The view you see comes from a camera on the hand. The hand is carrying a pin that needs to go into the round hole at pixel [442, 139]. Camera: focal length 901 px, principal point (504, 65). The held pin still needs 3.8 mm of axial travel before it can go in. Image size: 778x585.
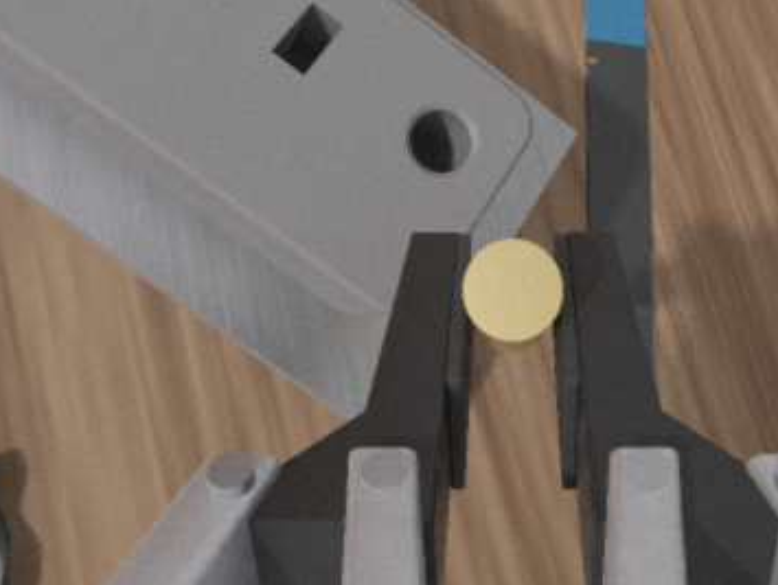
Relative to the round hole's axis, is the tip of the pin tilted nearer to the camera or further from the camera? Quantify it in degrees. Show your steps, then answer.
Tip at (512, 319)
50 mm back along its center line: (512, 300)
If it were straight, that would be at (638, 314)
The difference has a component of 105.3 px nearer to the camera
At about 6.45 px/mm, that's 105.3 / 6.45 = 16.3 mm
Its back end leans asin(16.3 / 50) = 19° that way, so its tip points further from the camera
=> Further, 19°
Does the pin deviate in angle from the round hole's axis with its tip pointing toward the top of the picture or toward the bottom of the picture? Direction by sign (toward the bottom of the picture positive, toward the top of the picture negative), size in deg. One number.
9
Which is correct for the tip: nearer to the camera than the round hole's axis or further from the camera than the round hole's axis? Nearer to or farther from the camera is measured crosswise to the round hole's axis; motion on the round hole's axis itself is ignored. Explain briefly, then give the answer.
Tip at (512, 319), round hole at (442, 139)
Gap along the axis ≈ 3.8 mm
Pushed straight in, it lands at (505, 320)
Its miss has a component of 5.9 px further from the camera
Scale that way ≈ 4.74 px/mm
Offset = 5.9 / 4.74 = 1.2 mm
=> Further
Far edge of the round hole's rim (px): (471, 131)
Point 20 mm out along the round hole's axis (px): (474, 118)
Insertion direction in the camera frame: [-0.35, 0.27, 0.90]
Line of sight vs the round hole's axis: 20°
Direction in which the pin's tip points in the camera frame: [0.01, 0.32, 0.95]
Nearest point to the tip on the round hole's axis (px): (448, 136)
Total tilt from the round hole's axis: 21°
